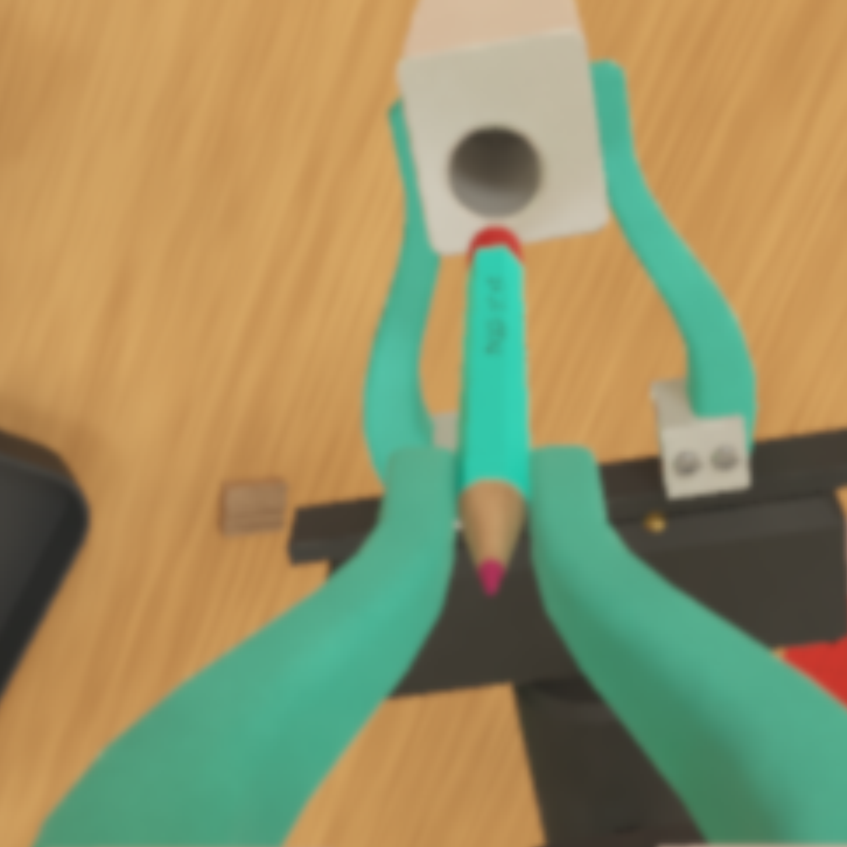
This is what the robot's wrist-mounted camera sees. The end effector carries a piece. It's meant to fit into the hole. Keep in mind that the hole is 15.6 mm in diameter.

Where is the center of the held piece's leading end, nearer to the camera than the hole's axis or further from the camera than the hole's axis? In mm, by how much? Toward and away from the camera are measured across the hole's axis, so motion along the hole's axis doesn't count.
8.6 mm further

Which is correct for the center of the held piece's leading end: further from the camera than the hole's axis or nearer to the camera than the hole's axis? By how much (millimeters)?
8.6 mm further

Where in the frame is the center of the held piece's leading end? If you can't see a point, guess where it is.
(494, 249)

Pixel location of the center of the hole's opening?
(494, 175)

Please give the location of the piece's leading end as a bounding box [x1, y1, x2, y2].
[474, 229, 515, 268]

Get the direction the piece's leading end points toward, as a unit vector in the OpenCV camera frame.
[0.02, -0.47, 0.88]

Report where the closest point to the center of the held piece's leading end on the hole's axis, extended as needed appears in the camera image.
(494, 196)
